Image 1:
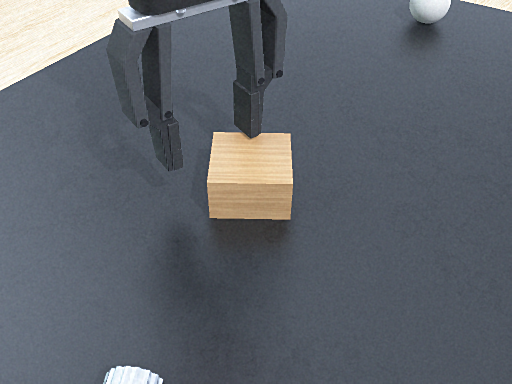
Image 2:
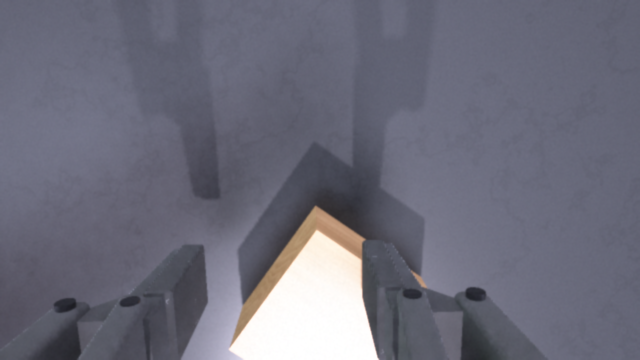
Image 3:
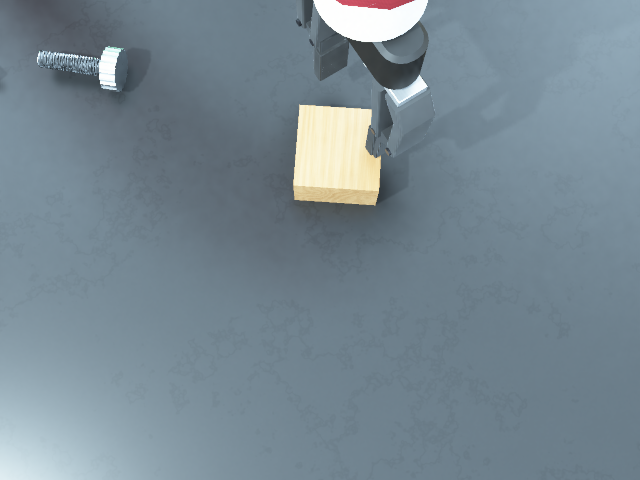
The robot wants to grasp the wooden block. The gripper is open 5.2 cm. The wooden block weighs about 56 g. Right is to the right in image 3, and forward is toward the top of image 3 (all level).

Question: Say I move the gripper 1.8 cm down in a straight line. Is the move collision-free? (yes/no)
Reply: no
